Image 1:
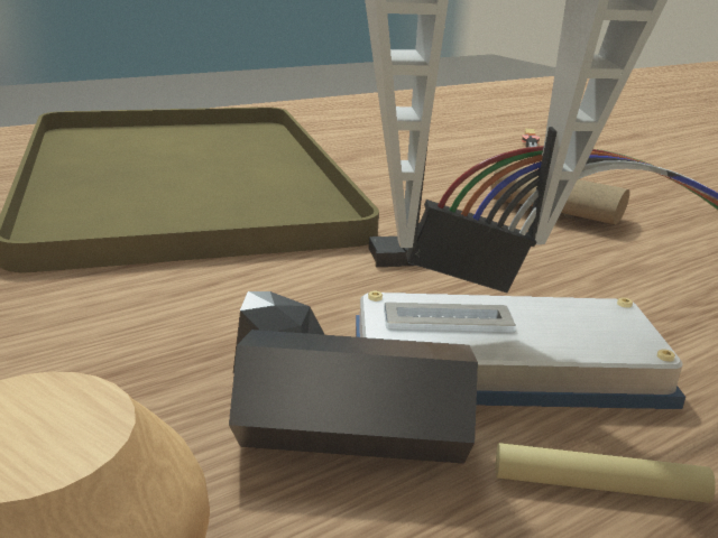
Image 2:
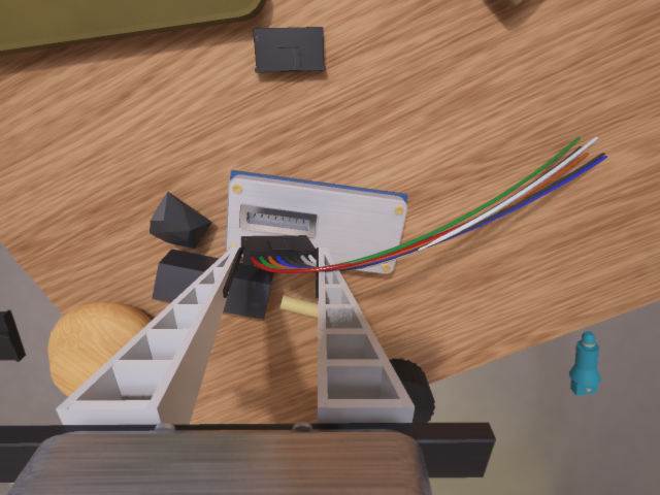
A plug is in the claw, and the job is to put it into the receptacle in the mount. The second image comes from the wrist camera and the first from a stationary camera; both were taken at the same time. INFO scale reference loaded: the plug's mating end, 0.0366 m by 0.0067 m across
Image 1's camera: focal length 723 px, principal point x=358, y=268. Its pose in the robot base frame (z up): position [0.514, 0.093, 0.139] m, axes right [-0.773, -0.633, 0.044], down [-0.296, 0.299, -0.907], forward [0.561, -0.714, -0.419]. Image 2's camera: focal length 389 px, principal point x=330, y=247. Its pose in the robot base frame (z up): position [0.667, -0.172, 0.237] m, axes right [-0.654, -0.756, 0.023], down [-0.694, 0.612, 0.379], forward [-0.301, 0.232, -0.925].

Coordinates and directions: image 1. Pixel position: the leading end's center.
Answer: x=456, y=274

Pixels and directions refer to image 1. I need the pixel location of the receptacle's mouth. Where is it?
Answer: x=448, y=313

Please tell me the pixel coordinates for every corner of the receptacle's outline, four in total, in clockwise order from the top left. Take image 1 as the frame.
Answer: x=396, y=307, x=498, y=309, x=502, y=319, x=397, y=316

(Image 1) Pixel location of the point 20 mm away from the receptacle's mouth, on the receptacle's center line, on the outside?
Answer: x=454, y=261

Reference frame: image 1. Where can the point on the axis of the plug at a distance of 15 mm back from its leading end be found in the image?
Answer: x=474, y=235

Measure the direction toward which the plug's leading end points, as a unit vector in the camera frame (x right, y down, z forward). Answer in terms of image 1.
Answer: [-0.34, 0.85, 0.41]

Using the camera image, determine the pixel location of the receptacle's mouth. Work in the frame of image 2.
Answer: x=278, y=221

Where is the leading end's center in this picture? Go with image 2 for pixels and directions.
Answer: x=274, y=241

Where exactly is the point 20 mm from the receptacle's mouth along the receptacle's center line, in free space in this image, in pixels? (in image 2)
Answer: x=274, y=233

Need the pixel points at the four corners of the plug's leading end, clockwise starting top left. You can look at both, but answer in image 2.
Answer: x=240, y=235, x=307, y=235, x=305, y=245, x=240, y=247

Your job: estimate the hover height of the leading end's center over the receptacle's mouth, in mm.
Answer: 17.7

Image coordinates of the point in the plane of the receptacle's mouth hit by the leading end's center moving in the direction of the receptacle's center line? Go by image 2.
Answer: x=277, y=230

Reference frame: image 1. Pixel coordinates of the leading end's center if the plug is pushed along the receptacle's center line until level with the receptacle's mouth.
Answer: x=451, y=320

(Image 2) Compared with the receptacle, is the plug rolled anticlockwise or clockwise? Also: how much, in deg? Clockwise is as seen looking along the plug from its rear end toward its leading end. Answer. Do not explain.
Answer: 2° anticlockwise

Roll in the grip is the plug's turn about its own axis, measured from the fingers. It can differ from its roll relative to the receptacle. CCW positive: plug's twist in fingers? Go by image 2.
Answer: -6°

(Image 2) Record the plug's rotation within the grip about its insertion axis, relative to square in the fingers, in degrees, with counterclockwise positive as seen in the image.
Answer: -6°

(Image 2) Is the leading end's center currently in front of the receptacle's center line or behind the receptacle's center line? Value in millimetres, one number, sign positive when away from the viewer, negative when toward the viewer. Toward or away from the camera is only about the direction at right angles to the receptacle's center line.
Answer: 5.2

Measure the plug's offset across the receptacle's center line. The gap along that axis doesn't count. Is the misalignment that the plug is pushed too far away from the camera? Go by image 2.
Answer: Yes

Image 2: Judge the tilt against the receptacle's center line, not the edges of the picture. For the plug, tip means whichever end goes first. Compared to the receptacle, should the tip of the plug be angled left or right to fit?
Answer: Right.

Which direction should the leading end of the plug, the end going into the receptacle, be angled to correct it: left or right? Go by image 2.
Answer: right
